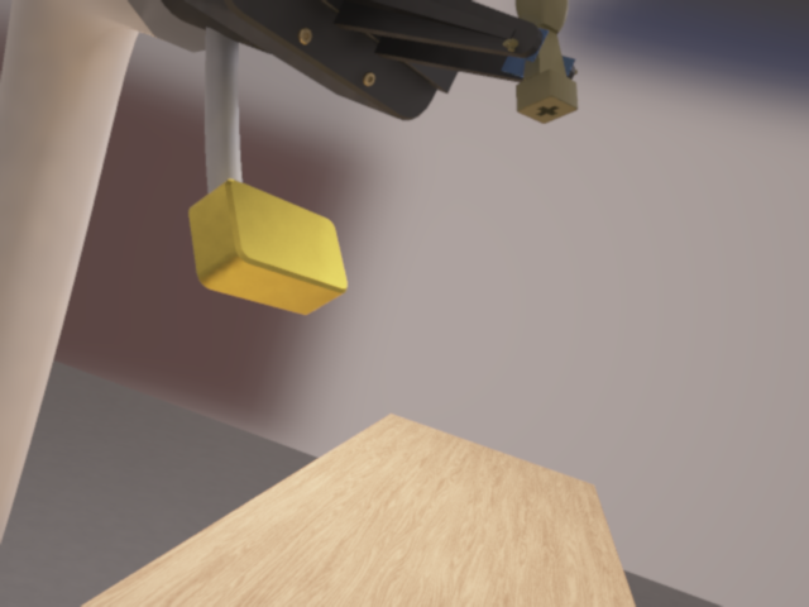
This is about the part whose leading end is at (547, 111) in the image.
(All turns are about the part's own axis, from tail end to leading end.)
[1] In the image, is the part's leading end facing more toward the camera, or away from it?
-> Toward
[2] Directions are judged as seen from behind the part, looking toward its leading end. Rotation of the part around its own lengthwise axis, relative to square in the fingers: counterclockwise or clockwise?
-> Clockwise
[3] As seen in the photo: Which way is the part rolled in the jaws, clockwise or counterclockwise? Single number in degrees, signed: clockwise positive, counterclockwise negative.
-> -12
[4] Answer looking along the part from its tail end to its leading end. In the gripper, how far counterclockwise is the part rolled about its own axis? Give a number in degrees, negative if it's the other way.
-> -12
